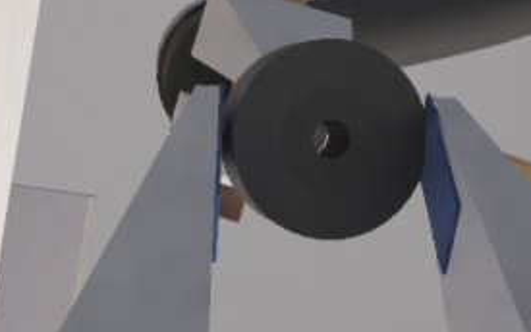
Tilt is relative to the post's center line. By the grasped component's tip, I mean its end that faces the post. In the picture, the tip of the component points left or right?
left
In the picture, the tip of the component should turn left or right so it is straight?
right
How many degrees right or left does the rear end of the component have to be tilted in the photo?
4° left.
